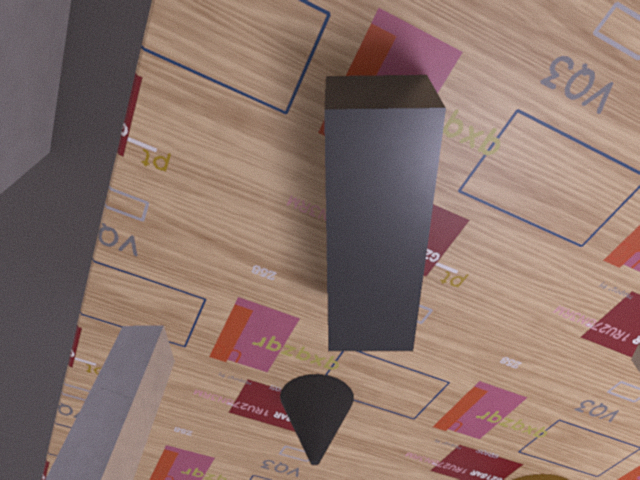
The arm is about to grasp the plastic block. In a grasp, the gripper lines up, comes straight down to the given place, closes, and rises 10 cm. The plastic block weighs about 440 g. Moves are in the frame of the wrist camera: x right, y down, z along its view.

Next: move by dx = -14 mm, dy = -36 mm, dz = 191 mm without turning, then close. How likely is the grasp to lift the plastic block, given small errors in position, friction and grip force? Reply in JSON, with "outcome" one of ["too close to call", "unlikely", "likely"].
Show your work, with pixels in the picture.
Open fingertips: (245, 217) and (408, 215)
Their height above the table: 18 mm
Way in: a finger hits the plastic block at (428, 242).
Answer: {"outcome": "unlikely"}

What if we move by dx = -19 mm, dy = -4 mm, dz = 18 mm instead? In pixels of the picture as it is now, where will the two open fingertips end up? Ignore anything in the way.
(120, 311) and (516, 308)

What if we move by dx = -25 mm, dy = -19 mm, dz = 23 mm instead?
(104, 252) and (483, 248)

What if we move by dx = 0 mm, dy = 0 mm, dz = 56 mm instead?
(222, 306) and (525, 303)
